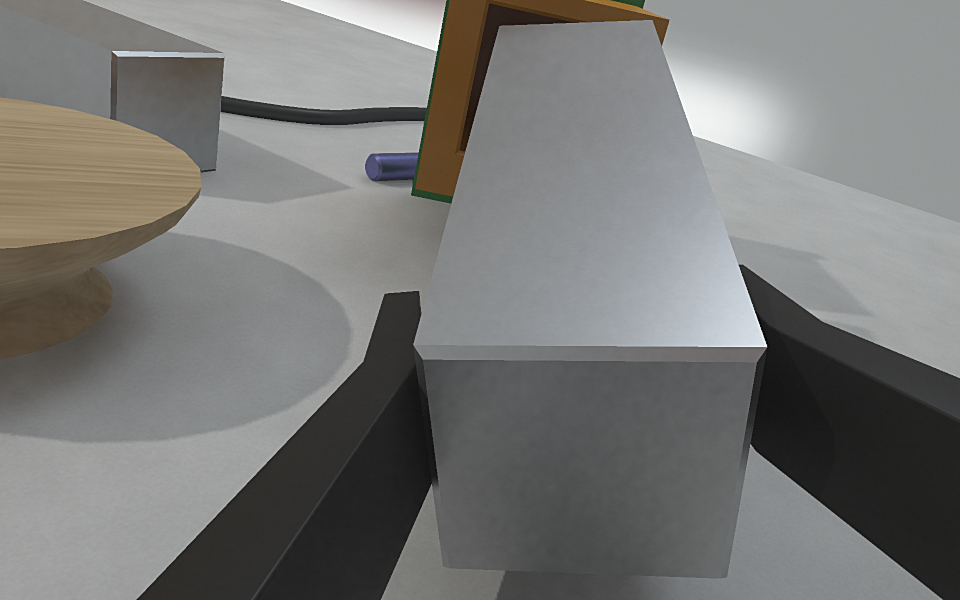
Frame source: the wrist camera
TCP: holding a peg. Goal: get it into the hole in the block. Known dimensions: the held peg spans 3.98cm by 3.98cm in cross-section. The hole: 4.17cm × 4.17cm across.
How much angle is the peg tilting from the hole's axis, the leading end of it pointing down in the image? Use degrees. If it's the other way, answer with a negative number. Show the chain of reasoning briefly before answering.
Leading end at (574, 95)
50 mm back along its center line: (576, 170)
If it were straight, that would be at (598, 135)
The difference has a component of 36.2 px down in the image
At about 4.46 px/mm, that's 36.2 / 4.46 = 8.1 mm
Its rear end leans asin(8.1 / 50) = 9° that way, so its leading end points up in the image
Answer: -9

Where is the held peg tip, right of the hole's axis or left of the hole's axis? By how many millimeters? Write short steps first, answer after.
Leading end at (574, 95), hole at (544, 95)
Gap along the axis ≈ 6.7 mm
Pushed straight in, it lands at (572, 91)
Its miss has a component of 27.0 px right
Scale that way ≈ 3.5 px/mm
Offset = 27.0 / 3.5 = 7.7 mm
Answer: 7.7 mm right

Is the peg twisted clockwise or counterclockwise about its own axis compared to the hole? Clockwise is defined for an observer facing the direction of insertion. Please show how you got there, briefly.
Across its leading end, its midline runs from (507, 97) to (643, 93)
Matched to the hole, that would run from (508, 80) to (639, 110)
So it's rolled about 15° counterclockwise
Answer: counterclockwise

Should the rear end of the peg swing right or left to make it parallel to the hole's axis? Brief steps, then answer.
Leading end at (574, 95)
50 mm back along its center line: (576, 170)
If it were straight, that would be at (598, 135)
The difference has a component of 19.6 px left
At about 4.51 px/mm, that's 19.6 / 4.51 = 4.3 mm
Its rear end leans asin(4.3 / 50) = 5° that way, so its leading end points right
Answer: right

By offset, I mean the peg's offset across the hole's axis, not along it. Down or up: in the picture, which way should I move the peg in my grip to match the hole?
down

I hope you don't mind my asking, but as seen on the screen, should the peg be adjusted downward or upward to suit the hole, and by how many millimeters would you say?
Downward, 1.2 mm
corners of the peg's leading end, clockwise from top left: (504, 29), (646, 23), (639, 157), (510, 159)
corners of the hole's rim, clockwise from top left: (489, 3), (636, 36), (595, 180), (459, 151)
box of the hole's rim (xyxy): [459, 3, 636, 180]
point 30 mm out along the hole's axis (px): (553, 116)
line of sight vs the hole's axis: 11°
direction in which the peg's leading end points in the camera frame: [0.09, -0.55, 0.83]
